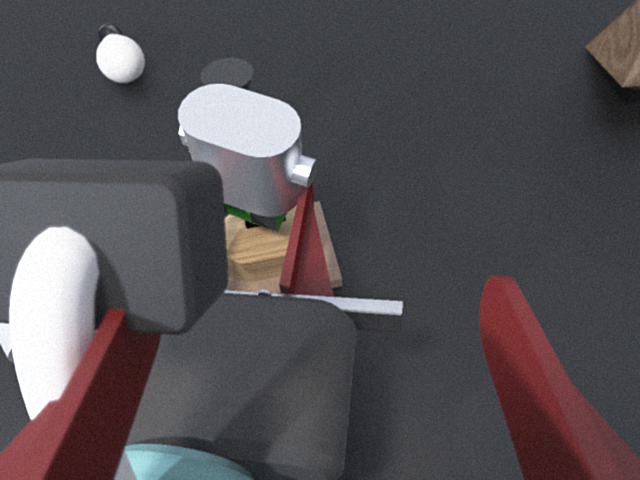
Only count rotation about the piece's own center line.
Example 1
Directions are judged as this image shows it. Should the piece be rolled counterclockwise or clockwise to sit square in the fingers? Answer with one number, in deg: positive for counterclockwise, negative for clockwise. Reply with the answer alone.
+15.2
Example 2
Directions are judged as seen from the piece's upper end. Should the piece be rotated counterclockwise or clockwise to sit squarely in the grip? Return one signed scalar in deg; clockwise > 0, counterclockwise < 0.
-15.2
